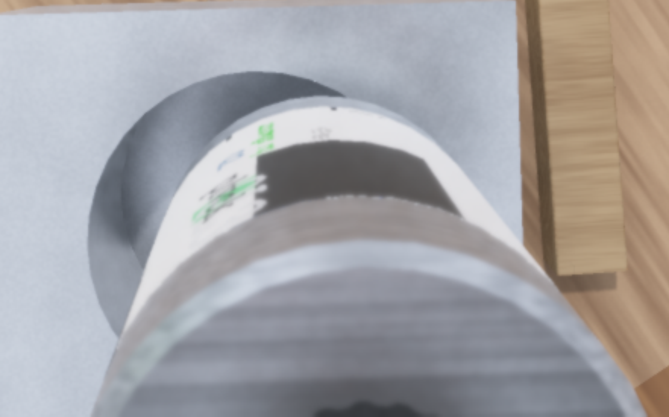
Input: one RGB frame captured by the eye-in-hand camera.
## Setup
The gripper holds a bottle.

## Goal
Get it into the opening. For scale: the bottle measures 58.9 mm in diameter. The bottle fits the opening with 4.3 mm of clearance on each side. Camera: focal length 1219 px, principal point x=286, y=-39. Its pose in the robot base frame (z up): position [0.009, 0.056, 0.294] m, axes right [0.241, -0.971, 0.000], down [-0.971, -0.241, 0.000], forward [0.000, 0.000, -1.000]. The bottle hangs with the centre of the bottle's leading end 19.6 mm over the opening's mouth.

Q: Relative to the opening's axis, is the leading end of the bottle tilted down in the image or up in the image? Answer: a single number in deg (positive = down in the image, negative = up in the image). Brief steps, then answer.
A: Leading end at x=322, y=255
50 mm back along its center line: x=337, y=348
If it were straight, that would be at x=332, y=340
The difference has a component of 7.9 px down in the image
At about 7.07 px/mm, that's 7.9 / 7.07 = 1.1 mm
Its rear end leans asin(1.1 / 50) = 1° that way, so its leading end points up in the image
Final answer: -1

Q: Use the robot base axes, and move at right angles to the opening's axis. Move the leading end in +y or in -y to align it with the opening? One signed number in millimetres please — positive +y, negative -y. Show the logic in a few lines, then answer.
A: Move right ≈ -12.4 mm, along [0.24, -0.97, 0.00]
Move down in the image ≈ 1.9 mm, along [-0.97, -0.24, 0.00]
y: -12.4 × -0.97 + 1.9 × -0.24 = 11.6 mm
Final answer: 11.6

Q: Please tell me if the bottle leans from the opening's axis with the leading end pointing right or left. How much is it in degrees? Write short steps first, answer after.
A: Leading end at x=322, y=255
50 mm back along its center line: x=337, y=348
If it were straight, that would be at x=332, y=340
The difference has a component of 4.9 px right
At about 7.08 px/mm, that's 4.9 / 7.08 = 0.7 mm
Its rear end leans asin(0.7 / 50) = 1° that way, so its leading end points left
Final answer: Left, 1°

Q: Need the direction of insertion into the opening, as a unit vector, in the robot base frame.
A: [0.00, 0.00, -1.00]

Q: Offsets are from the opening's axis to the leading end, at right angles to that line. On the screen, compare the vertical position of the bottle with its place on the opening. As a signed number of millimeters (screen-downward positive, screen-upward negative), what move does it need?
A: +1.9 mm

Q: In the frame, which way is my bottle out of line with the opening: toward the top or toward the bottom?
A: top

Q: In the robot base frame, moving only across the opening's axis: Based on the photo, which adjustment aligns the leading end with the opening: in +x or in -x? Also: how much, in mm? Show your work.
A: Move right ≈ -12.4 mm, along [0.24, -0.97, 0.00]
Move down in the image ≈ 1.9 mm, along [-0.97, -0.24, 0.00]
x: -12.4 × 0.24 + 1.9 × -0.97 = -4.8 mm
Final answer: -x, 4.8 mm

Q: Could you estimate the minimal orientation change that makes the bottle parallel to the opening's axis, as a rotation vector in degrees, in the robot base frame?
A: [-1, 1, 0]
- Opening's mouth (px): x=257, y=241
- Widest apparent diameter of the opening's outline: 339 px
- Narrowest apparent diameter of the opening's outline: 336 px
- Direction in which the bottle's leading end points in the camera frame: [-0.01, -0.02, 1.00]
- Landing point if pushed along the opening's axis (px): x=319, y=231
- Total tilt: 1°
